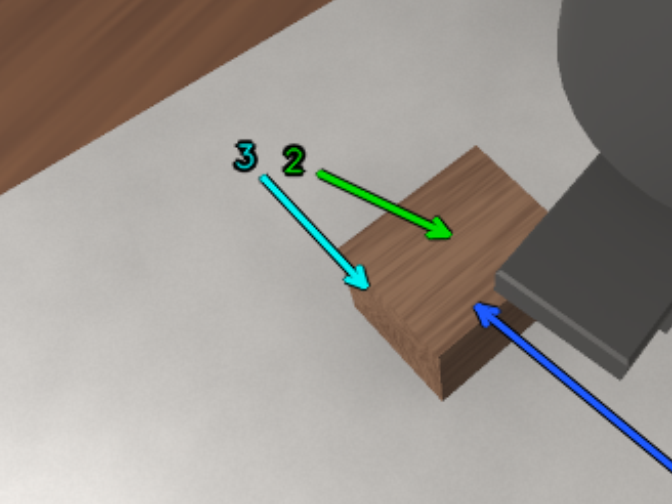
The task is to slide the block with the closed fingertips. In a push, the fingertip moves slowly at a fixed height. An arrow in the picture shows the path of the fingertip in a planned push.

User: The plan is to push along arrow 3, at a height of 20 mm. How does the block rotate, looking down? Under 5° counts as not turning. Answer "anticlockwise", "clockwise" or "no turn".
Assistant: anticlockwise
